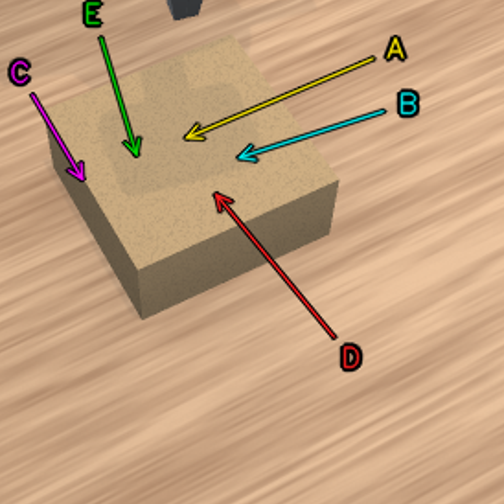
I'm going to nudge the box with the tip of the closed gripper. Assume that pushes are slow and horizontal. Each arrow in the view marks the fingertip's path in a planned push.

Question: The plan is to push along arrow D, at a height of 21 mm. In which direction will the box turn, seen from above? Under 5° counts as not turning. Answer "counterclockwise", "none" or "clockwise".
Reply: none
